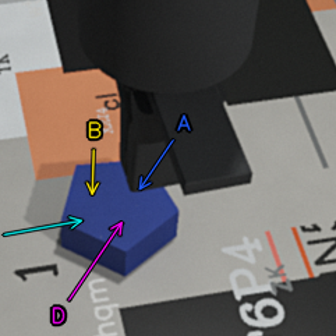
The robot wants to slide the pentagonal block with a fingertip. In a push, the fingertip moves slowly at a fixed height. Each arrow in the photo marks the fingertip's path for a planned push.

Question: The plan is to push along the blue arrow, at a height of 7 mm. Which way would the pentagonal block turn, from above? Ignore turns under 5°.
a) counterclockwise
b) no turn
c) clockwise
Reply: b
